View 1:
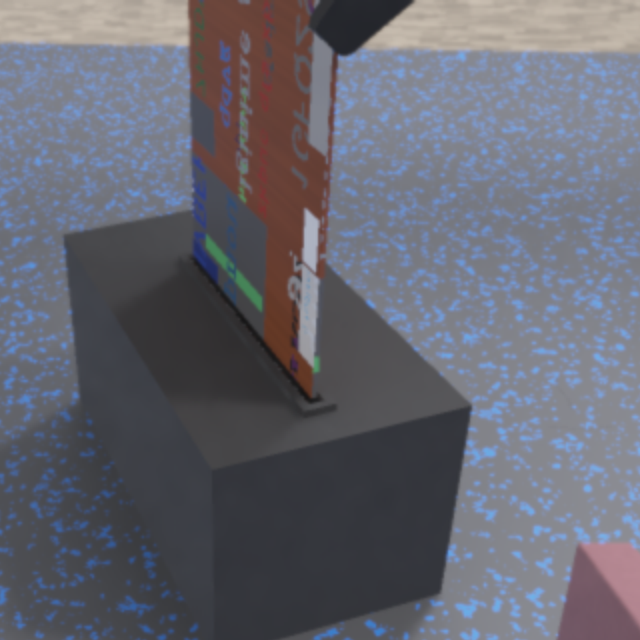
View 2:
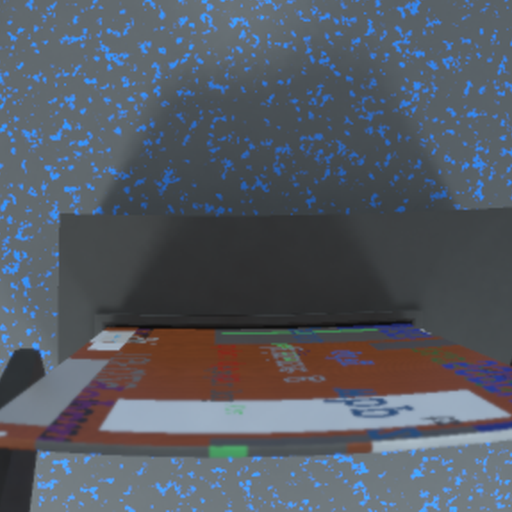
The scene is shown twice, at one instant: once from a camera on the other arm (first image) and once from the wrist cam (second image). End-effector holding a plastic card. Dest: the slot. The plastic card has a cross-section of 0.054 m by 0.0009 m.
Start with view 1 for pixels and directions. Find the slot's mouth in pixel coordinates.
(248, 320)
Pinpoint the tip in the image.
(248, 319)
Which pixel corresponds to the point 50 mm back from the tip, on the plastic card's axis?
(253, 28)
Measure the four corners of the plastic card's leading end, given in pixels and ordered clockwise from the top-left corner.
(195, 258), (200, 257), (313, 393), (307, 394)
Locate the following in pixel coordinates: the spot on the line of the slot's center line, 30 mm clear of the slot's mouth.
(250, 158)
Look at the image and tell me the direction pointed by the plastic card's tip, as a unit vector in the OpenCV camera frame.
[0.06, 0.78, 0.62]
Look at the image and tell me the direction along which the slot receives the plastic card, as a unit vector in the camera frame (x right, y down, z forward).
[0.06, 0.78, 0.62]
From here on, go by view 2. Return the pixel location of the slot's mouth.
(260, 331)
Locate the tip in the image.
(259, 331)
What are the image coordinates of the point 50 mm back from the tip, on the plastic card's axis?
(279, 377)
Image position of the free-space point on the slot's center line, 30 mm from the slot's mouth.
(270, 353)
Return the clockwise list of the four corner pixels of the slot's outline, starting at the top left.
(107, 324), (409, 320), (410, 331), (107, 335)
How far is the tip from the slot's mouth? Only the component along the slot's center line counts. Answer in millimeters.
0 mm
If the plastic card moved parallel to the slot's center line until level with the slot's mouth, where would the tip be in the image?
(259, 331)
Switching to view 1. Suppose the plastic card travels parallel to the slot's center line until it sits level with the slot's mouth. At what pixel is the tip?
(248, 320)
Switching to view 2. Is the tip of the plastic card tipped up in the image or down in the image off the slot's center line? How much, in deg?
0 deg
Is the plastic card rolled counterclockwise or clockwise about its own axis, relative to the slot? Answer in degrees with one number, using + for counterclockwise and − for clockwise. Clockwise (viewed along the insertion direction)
0
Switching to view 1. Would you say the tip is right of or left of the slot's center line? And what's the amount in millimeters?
0 mm
